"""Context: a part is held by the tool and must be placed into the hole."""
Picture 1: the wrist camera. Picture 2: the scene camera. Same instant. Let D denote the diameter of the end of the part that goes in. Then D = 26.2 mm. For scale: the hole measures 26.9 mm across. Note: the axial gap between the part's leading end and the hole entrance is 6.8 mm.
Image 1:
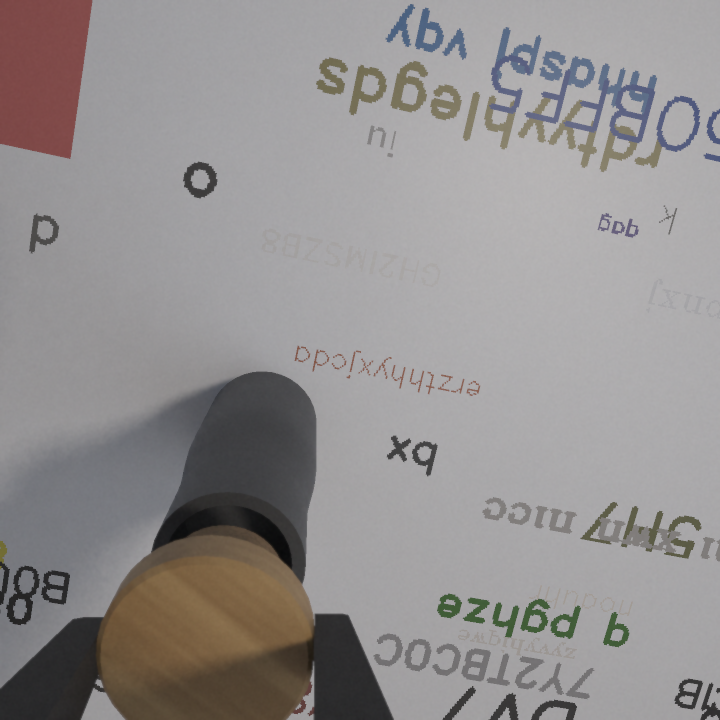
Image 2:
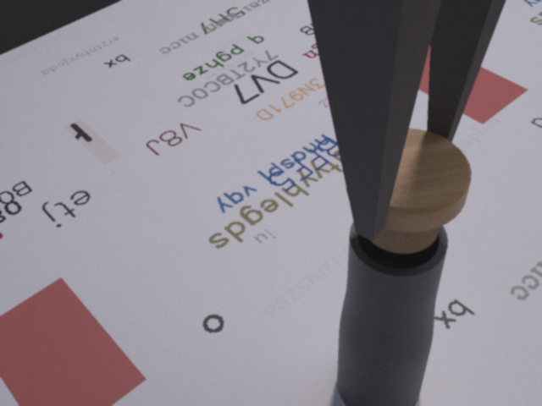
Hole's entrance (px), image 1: (228, 565)
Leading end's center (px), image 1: (224, 582)
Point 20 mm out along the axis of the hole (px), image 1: (215, 616)
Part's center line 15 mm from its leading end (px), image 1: (214, 622)
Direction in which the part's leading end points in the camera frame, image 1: [-0.04, -0.20, 0.98]
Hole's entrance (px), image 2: (398, 237)
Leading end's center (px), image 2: (400, 224)
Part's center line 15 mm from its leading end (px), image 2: (404, 192)
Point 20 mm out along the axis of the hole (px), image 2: (403, 195)
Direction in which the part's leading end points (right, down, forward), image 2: [0.06, 0.68, 0.73]
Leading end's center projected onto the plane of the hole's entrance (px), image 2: (398, 237)
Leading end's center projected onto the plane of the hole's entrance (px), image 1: (228, 566)
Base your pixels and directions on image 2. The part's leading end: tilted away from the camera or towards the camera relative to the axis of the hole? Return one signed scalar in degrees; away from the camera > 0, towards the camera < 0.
0.2
